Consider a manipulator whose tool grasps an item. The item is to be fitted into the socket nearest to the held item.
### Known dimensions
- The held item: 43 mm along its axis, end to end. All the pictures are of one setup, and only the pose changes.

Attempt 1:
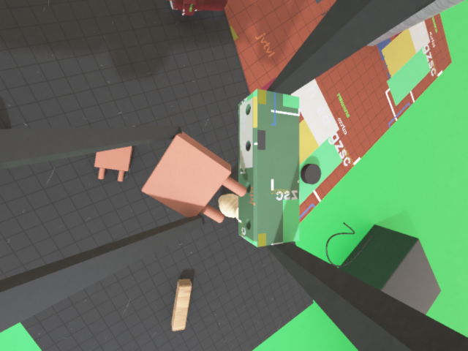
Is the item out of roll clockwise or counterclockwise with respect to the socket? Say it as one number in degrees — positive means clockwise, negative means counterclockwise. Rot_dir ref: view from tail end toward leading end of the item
+28
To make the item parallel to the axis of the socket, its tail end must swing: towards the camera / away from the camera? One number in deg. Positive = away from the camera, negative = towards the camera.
0
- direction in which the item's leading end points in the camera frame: [0.80, 0.55, 0.24]

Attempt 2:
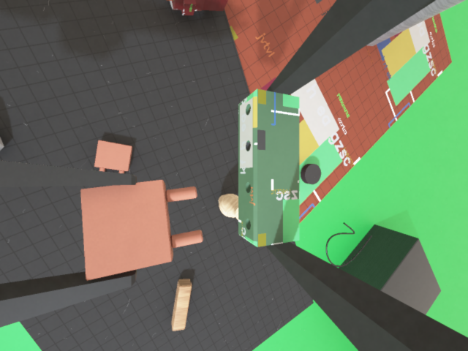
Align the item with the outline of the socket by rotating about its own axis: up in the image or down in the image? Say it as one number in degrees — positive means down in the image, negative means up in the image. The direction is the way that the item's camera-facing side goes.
+10
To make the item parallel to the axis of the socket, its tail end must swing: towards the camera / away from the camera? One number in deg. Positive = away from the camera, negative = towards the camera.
-8
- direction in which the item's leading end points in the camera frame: [0.96, -0.12, 0.27]

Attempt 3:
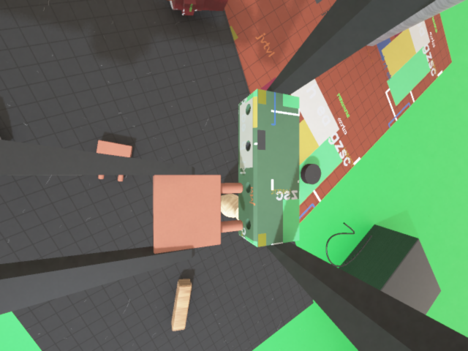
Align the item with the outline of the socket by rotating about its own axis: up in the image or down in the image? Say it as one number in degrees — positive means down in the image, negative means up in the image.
0
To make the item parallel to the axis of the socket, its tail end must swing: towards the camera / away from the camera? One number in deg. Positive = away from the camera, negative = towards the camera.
0
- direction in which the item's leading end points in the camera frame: [0.92, 0.00, 0.39]

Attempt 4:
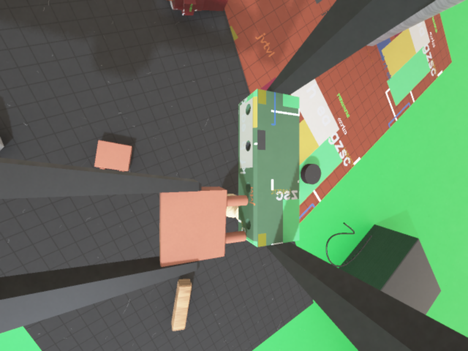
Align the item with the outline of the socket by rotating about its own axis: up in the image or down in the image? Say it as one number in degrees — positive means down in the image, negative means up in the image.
-6
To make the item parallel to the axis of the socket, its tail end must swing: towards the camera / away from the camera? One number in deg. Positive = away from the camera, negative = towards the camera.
0
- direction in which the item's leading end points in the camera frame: [0.92, 0.00, 0.40]

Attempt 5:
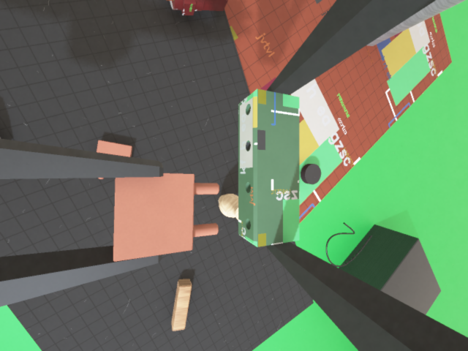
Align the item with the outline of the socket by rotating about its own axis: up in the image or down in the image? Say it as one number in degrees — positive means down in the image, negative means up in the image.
0
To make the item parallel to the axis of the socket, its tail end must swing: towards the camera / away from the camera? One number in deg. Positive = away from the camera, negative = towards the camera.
+4
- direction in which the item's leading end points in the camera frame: [0.89, 0.02, 0.45]

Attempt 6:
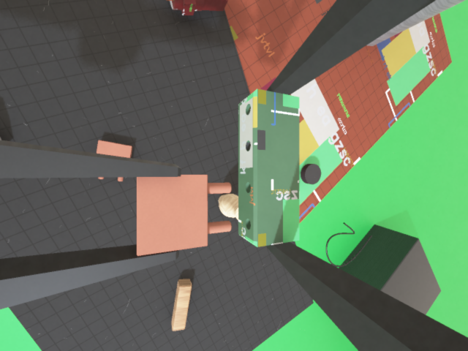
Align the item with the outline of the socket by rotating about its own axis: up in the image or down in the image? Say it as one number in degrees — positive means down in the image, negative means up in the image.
0
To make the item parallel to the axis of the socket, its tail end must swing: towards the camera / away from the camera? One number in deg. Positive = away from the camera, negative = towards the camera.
0
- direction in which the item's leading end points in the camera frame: [0.92, 0.00, 0.39]

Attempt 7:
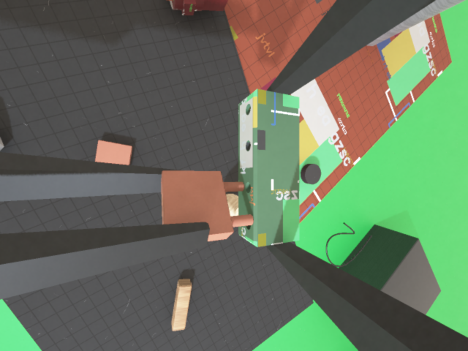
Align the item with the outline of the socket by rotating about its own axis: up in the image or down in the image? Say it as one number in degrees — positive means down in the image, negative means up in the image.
+33
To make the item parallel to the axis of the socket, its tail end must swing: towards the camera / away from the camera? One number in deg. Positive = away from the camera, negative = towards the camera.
0
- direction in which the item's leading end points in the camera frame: [0.92, 0.00, 0.39]

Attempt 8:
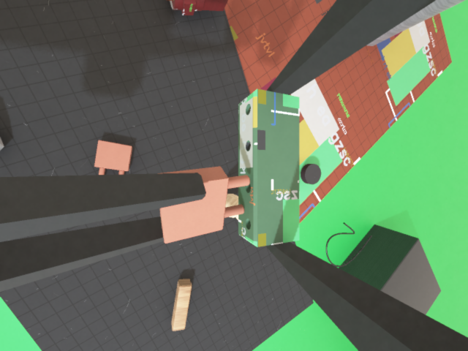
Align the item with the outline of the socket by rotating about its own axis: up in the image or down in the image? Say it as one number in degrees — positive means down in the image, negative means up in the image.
-33
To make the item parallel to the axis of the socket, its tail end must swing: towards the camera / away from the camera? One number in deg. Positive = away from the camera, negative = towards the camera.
-1
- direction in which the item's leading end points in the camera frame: [0.91, -0.13, 0.38]
